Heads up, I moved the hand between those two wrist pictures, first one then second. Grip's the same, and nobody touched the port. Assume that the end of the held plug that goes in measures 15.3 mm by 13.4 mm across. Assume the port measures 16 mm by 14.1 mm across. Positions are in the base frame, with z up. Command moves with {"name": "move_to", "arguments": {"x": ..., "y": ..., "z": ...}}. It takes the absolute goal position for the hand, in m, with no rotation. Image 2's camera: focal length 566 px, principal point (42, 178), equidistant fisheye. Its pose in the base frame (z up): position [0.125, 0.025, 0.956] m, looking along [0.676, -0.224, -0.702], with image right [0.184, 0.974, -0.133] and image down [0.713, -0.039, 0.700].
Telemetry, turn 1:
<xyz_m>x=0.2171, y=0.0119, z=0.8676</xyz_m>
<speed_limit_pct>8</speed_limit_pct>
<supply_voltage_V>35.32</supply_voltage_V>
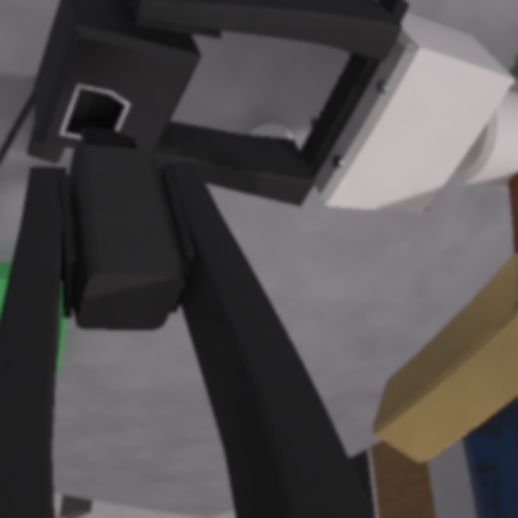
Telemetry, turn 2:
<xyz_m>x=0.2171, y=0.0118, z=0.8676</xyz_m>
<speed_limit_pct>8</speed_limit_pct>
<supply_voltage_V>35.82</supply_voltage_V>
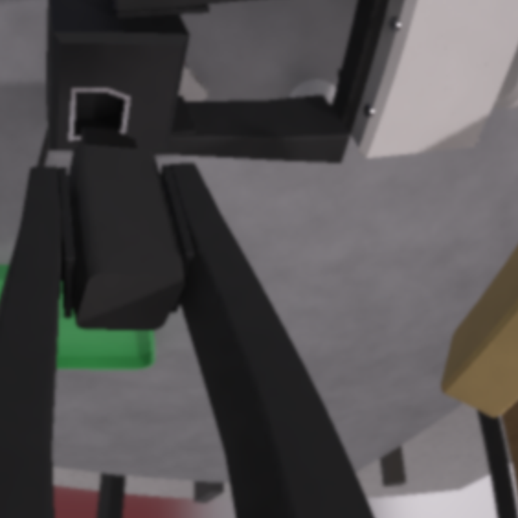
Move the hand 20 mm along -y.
{"name": "move_to", "arguments": {"x": 0.2171, "y": -0.0082, "z": 0.8676}}
